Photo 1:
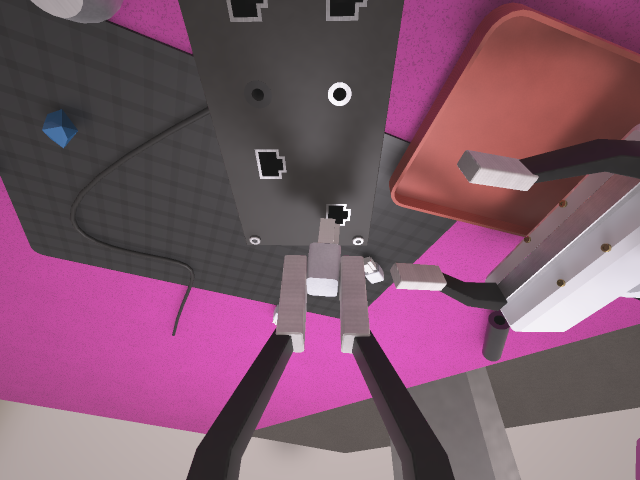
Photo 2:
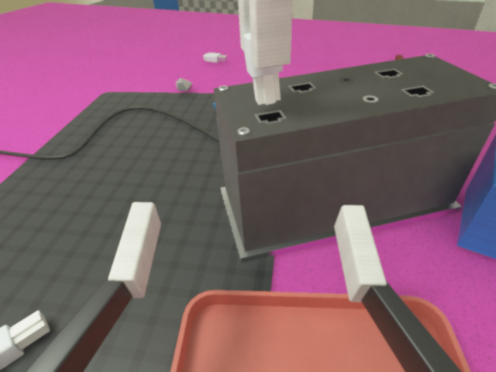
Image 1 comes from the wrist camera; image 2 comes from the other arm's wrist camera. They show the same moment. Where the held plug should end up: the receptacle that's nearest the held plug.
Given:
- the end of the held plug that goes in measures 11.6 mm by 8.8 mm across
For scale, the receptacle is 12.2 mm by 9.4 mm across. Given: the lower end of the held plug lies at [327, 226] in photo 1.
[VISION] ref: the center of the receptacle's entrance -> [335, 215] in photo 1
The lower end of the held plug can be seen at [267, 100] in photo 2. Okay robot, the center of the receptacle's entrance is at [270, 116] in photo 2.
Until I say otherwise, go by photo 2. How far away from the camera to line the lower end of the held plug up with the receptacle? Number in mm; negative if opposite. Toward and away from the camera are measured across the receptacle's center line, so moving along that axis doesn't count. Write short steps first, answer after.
Photo 2: tip at [267, 100], receptacle at [270, 116]
Photo 1: tip at [327, 226], receptacle at [335, 215]
Let g be the gap along the axis, d the offset away from photo 2's camera, and s the offset to the right in photo 2
s ≈ -1.1 mm
In photo 2 it looks 8.2 mm out along the axis: 0.88 g + 0.47 d = 8.2
In photo 1 it looks -3.8 mm across the axis (right is positive): -0.95 d + 0.32 s = -3.8
Solving: g = 7.4 mm, d = 3.6 mm
Final answer: -3.6

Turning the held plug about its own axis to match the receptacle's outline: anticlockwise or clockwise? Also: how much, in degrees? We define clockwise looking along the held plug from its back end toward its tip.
1 deg anticlockwise
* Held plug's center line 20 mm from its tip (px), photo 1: [324, 262]
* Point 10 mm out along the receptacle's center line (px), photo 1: [336, 230]
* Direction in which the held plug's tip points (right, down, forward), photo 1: [0.09, -0.80, 0.60]
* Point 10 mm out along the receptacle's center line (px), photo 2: [270, 98]
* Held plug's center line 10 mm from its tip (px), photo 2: [265, 81]
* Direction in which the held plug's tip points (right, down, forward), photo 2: [0.15, 0.78, 0.61]
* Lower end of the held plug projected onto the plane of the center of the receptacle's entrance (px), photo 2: [268, 113]
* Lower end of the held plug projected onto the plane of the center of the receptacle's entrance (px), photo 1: [327, 215]

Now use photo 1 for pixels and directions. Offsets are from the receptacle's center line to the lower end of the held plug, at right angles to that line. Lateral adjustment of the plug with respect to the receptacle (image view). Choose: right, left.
Right
